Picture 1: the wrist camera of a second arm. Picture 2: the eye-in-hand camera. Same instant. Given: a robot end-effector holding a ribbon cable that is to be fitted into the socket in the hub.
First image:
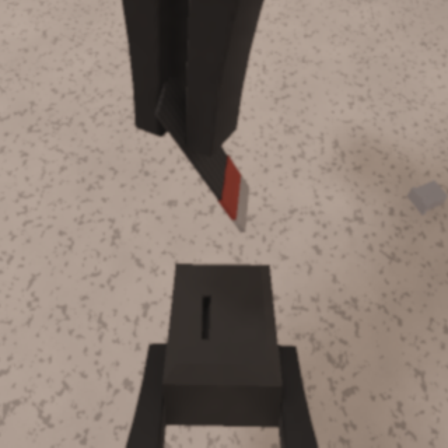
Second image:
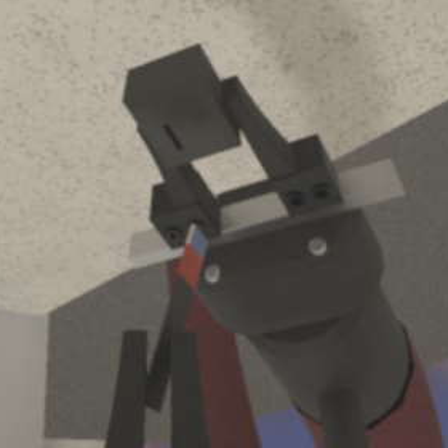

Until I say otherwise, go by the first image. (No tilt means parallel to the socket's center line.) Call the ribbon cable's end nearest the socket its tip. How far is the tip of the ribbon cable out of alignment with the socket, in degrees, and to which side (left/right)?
24 degrees, right

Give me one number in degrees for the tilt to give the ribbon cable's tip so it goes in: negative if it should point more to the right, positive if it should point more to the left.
+24°

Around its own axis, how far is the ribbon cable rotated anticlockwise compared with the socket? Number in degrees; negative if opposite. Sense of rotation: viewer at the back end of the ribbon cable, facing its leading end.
-10

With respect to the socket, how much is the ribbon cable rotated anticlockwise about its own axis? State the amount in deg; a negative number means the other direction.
-10

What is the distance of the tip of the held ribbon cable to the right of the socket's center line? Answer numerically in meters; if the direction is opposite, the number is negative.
+0.0075

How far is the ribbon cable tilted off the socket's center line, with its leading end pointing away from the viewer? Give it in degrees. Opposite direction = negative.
+12

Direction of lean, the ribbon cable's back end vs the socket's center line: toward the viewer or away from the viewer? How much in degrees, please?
12 deg toward

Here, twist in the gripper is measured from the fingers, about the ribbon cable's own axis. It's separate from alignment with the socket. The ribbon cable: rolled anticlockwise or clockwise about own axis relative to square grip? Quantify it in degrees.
22 deg anticlockwise

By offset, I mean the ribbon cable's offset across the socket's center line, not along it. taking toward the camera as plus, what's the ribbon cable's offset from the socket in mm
+0.9 mm

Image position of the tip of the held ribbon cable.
x=245, y=208

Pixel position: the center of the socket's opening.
x=205, y=315

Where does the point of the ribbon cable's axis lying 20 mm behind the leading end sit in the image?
x=197, y=140

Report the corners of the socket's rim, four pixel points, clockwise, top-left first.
x=203, y=295, x=209, y=295, x=208, y=338, x=201, y=338

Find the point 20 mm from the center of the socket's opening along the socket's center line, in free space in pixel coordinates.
x=204, y=246

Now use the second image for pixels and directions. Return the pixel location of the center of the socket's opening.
x=173, y=138

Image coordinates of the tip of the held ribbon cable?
x=199, y=233

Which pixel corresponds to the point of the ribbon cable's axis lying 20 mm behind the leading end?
x=170, y=336

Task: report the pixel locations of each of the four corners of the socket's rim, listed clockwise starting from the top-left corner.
x=162, y=126, x=167, y=124, x=183, y=149, x=178, y=150

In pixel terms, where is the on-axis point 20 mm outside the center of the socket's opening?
x=169, y=199

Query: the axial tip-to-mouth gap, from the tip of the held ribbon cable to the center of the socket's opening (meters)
0.0305

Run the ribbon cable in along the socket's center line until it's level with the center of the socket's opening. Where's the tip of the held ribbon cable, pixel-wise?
x=200, y=132

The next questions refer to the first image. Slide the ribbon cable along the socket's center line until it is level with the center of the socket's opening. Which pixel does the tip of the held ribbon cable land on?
x=242, y=320

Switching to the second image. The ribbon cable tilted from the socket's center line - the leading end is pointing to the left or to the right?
right
